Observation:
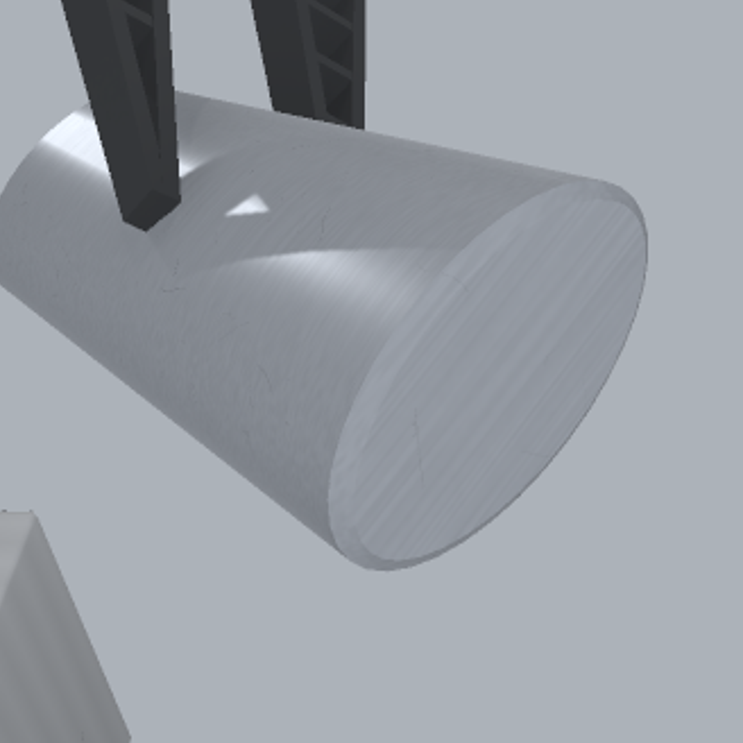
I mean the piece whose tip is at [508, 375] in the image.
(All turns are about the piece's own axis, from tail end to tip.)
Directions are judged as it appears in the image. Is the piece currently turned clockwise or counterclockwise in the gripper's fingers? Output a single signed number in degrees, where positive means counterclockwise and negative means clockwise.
-17

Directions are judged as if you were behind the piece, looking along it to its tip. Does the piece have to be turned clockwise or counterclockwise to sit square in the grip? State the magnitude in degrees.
17° clockwise

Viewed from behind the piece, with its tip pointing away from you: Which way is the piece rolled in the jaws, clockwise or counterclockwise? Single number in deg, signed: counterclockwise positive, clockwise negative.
17
